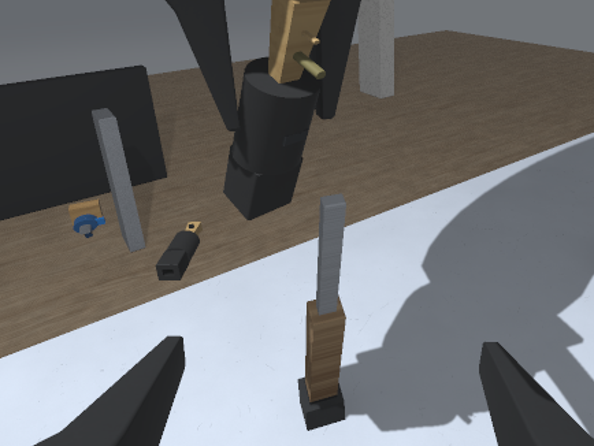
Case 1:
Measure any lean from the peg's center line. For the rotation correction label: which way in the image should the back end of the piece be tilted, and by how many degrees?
Left, 12°
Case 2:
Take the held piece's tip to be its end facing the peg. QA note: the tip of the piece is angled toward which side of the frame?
Left
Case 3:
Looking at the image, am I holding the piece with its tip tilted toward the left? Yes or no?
Yes
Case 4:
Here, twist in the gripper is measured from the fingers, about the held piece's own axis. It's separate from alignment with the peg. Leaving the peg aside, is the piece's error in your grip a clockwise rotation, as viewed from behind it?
No
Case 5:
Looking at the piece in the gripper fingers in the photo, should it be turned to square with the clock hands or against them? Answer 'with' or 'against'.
with
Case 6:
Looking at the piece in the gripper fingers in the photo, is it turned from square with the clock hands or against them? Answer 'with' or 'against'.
against
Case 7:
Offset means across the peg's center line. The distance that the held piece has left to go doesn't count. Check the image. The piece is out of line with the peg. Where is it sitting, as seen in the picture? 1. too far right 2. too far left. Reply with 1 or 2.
2
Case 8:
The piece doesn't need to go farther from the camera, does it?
Yes, it does.
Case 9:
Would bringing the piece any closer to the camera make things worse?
Yes
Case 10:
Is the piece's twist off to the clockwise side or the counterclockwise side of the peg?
counterclockwise
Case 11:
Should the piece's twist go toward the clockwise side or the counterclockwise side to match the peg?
clockwise
